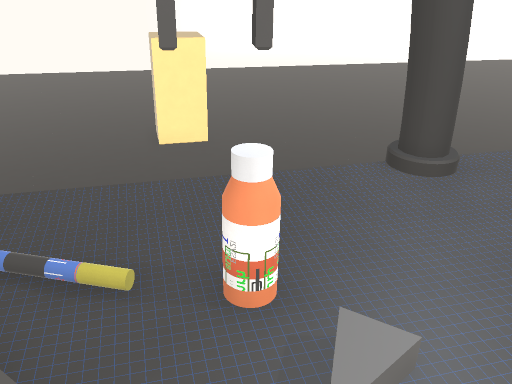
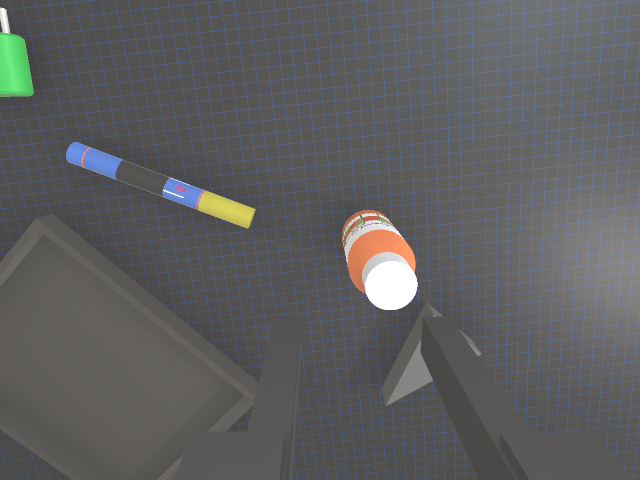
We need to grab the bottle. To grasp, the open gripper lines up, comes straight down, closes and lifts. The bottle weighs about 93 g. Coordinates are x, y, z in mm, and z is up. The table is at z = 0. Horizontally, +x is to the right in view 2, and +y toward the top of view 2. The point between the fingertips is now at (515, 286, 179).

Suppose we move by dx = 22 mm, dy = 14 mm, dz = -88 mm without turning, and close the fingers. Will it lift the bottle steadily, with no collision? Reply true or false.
false

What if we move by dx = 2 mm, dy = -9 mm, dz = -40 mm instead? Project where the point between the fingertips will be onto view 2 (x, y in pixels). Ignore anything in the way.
(357, 311)

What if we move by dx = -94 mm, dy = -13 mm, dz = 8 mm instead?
(114, 373)

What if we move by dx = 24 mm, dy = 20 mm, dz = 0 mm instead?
(425, 283)

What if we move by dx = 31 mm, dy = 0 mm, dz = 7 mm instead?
(446, 340)
